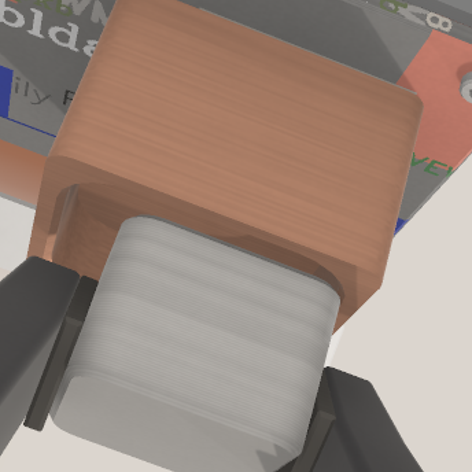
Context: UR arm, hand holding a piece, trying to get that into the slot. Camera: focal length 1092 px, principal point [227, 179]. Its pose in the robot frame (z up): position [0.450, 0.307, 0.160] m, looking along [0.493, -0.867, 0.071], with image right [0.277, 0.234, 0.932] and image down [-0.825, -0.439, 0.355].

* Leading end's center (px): [214, 285]
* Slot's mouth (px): [184, 280]
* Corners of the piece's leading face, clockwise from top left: [136, 207], [342, 286], [280, 351], [104, 285]
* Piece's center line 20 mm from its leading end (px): [168, 427]
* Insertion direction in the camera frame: [0.28, -0.82, 0.49]
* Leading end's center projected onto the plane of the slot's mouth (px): [215, 284]

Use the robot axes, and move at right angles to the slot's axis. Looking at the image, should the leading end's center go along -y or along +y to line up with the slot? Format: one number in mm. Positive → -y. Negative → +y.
2.3

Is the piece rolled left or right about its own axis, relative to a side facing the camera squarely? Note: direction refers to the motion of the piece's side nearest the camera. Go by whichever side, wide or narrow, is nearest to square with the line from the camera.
Right

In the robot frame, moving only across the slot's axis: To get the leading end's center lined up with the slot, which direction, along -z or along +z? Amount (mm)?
-z, 3.9 mm

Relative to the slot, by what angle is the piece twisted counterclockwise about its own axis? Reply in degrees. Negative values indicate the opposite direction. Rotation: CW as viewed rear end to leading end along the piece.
-0.7

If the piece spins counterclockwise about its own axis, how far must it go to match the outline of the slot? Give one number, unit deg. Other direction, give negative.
0.7

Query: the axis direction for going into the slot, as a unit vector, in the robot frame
[1.00, 0.00, 0.00]

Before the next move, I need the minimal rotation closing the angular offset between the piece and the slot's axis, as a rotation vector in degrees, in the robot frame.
[0, 0, 0]

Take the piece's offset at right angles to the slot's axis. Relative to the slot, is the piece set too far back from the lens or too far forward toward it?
Too far forward toward the lens, 2.0 mm.

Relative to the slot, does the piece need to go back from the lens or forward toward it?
Back from the lens, 2.0 mm.

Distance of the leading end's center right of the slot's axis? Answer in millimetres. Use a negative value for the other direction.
4.1

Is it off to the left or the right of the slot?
right
